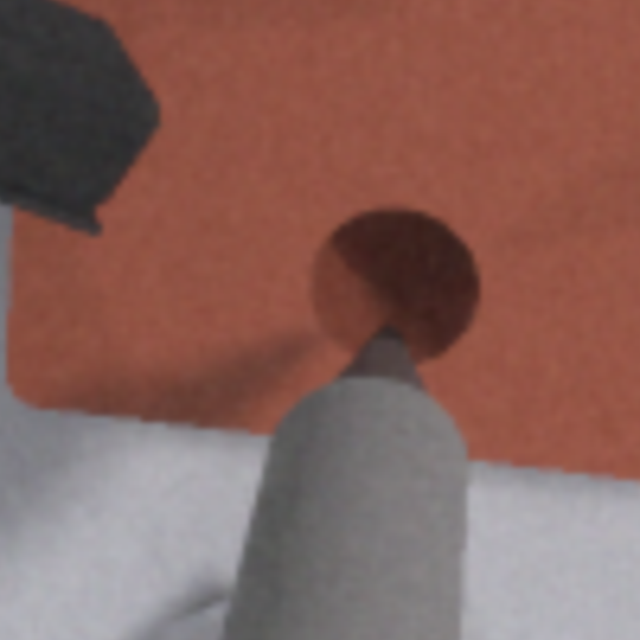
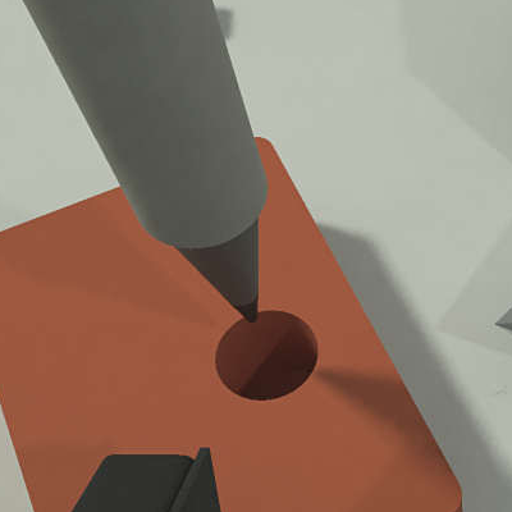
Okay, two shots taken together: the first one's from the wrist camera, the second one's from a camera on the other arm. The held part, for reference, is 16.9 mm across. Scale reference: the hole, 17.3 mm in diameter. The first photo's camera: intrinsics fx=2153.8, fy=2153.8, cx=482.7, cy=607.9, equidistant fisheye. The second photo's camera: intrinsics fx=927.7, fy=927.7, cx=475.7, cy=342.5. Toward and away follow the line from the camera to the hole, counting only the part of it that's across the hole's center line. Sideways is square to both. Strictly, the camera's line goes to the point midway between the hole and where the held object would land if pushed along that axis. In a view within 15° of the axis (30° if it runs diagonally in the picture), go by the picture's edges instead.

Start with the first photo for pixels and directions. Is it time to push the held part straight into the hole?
Yes. It's lined up and straight, so push it straight in.
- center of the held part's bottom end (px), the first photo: (389,331)
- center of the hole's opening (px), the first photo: (394,288)
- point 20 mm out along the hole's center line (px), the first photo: (383,363)
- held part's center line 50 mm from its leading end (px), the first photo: (352,575)
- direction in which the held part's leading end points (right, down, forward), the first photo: [0.02, -0.48, 0.88]
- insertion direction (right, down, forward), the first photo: [0.01, -0.49, 0.87]
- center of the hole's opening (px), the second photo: (266,354)
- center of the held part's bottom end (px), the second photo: (252,318)
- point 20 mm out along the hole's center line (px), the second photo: (241,291)
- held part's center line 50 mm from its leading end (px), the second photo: (159,90)
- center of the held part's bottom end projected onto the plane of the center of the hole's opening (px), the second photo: (266,354)
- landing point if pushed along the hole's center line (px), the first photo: (395,288)
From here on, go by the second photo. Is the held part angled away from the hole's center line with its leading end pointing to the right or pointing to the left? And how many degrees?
0 degrees
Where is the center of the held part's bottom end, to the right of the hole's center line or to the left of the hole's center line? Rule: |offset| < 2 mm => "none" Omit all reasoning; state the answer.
none
